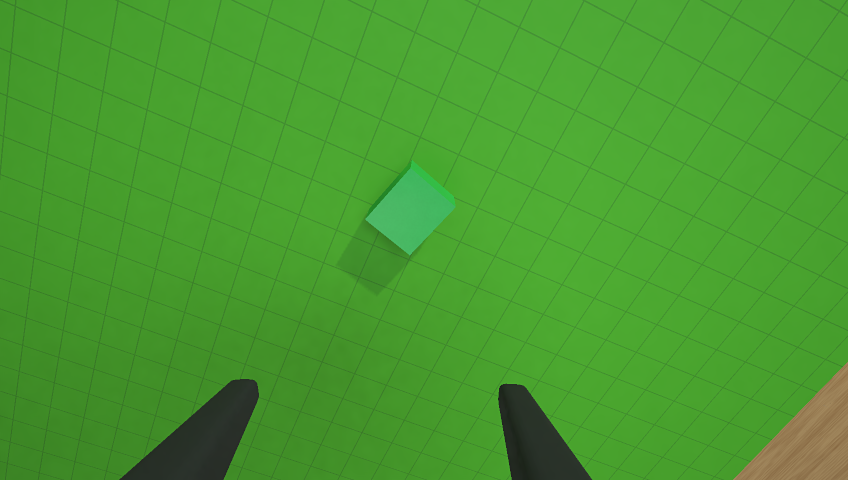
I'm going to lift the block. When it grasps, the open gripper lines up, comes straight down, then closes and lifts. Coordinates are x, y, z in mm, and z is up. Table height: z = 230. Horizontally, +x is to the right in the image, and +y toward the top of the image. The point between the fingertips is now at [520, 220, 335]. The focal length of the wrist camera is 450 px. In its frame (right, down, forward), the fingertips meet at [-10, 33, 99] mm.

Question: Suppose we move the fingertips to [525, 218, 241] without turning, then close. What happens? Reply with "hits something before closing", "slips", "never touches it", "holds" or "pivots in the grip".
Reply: slips

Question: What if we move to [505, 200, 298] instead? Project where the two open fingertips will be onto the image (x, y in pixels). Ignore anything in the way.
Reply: [260, 359] and [429, 361]

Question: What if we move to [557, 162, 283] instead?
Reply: [424, 420] and [565, 423]

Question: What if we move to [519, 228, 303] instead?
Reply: [290, 289] and [479, 293]

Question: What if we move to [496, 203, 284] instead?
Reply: [244, 327] and [400, 330]

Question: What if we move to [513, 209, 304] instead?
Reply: [274, 348] and [455, 351]
